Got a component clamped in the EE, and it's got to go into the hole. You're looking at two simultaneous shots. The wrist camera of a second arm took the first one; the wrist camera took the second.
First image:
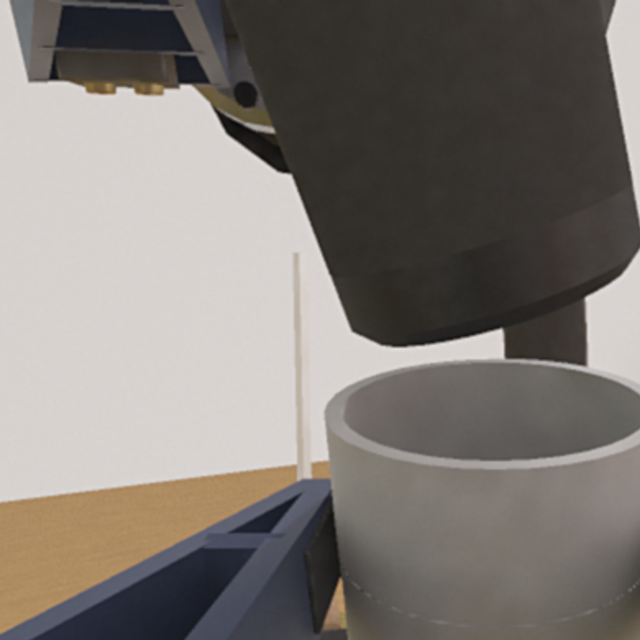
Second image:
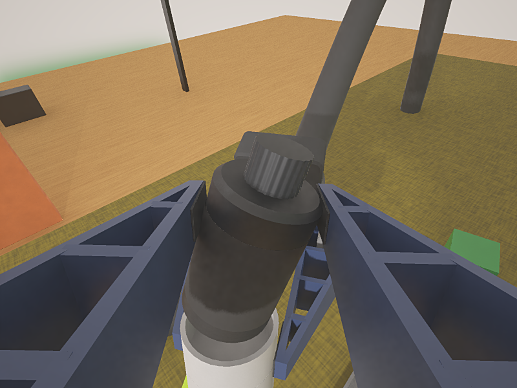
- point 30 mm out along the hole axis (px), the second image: (228, 262)
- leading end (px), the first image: (497, 297)
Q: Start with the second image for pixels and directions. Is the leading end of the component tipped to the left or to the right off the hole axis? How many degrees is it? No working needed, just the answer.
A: 15° left
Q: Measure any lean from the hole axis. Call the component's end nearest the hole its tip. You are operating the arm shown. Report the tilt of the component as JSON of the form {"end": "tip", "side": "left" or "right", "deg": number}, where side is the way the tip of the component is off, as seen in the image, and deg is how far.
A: {"end": "tip", "side": "left", "deg": 15}
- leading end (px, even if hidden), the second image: (226, 303)
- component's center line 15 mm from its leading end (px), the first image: (459, 161)
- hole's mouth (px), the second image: (230, 318)
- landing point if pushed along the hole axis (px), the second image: (227, 324)
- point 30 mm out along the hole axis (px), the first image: (495, 122)
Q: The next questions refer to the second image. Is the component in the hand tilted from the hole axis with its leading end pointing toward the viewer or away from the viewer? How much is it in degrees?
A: 5° away
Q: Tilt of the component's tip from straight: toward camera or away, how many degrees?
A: Away, 5°
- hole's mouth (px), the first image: (495, 402)
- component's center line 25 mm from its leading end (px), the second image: (244, 256)
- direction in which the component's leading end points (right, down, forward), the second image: [-0.30, 0.83, 0.47]
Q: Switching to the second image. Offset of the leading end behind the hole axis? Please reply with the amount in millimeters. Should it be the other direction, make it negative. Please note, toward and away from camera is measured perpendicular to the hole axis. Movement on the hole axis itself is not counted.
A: -2.5
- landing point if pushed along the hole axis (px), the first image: (497, 395)
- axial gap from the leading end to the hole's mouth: 11.9 mm
